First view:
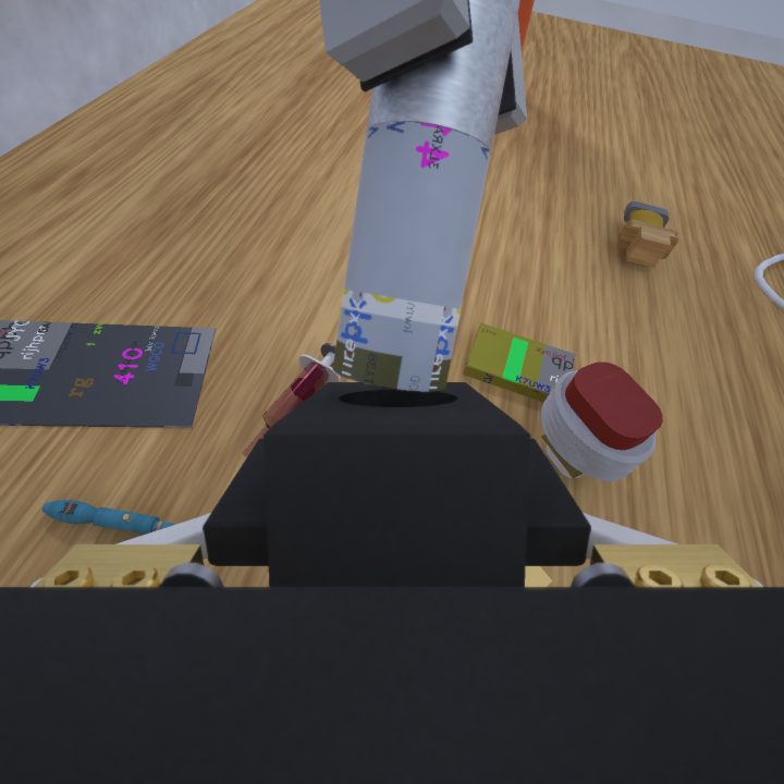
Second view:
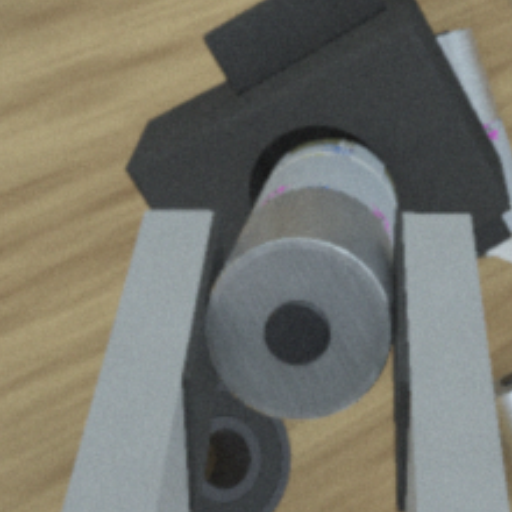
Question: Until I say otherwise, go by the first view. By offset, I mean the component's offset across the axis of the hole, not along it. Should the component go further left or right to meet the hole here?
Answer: right
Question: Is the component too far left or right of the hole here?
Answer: left
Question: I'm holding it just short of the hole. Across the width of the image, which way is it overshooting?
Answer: To the left.
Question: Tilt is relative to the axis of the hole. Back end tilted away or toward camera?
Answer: toward
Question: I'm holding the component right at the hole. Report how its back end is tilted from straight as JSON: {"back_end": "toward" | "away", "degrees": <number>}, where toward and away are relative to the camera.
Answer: {"back_end": "toward", "degrees": 4}
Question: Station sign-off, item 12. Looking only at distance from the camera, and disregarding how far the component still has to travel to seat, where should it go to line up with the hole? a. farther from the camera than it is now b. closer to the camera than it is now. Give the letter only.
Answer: a
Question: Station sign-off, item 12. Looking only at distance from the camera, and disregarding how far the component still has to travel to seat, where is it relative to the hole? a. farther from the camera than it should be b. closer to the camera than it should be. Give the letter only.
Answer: b
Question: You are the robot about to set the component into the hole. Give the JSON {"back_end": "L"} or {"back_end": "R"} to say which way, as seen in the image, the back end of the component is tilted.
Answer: {"back_end": "R"}
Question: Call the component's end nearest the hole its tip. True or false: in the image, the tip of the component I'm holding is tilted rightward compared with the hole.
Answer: False
